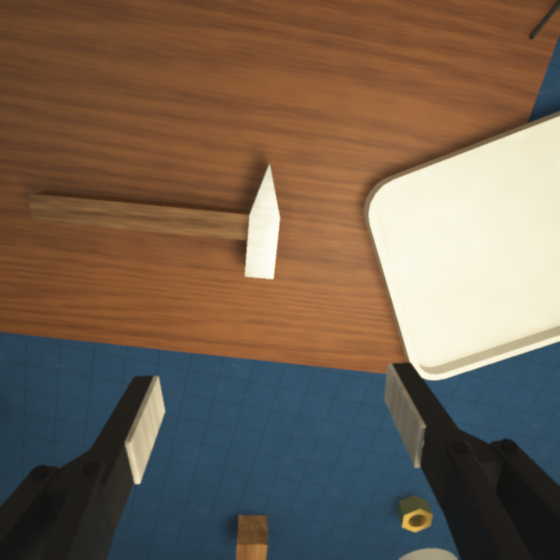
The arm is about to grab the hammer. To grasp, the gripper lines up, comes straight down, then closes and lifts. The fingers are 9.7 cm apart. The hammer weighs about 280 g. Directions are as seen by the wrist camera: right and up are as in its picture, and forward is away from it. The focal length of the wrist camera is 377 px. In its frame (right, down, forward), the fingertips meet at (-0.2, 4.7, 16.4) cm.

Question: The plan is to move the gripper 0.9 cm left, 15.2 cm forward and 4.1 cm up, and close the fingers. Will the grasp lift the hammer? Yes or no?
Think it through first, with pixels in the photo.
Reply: Open fingertips: (207, 288) and (323, 283)
Their height above the table: 0.5 cm
Way in: clear.
Between the pads: nothing. They close 0.4 cm to the side of it.
Answer: No
